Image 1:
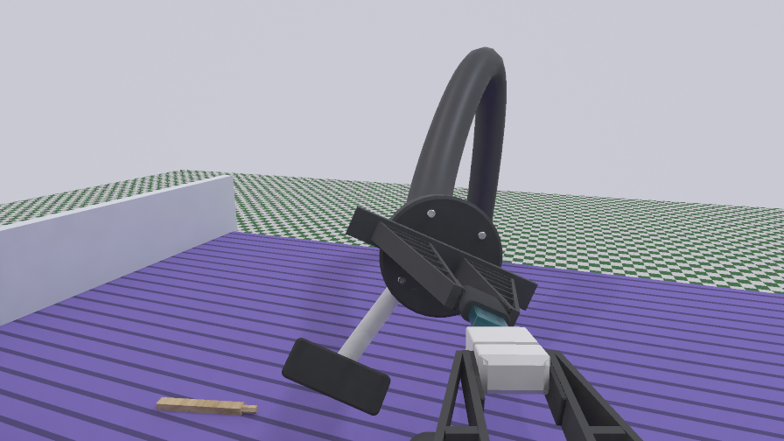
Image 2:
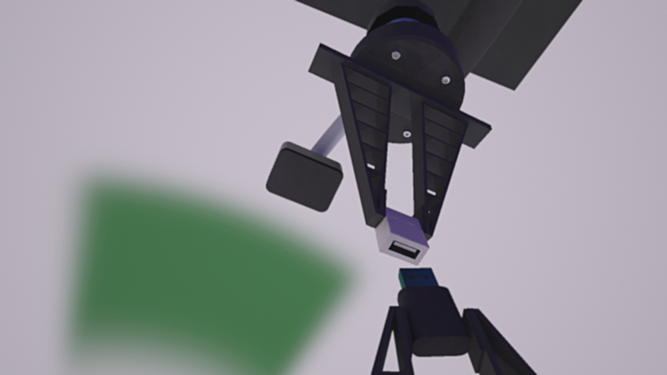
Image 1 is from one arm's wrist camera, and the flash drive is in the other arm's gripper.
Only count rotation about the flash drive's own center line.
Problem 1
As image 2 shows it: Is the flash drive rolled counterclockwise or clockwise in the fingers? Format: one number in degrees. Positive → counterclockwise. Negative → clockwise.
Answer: 0

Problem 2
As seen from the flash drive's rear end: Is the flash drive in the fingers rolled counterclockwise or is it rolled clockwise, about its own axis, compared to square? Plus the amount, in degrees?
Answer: 0°

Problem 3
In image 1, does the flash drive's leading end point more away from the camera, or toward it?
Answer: toward

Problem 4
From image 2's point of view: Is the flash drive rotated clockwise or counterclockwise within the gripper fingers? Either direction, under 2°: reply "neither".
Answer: neither
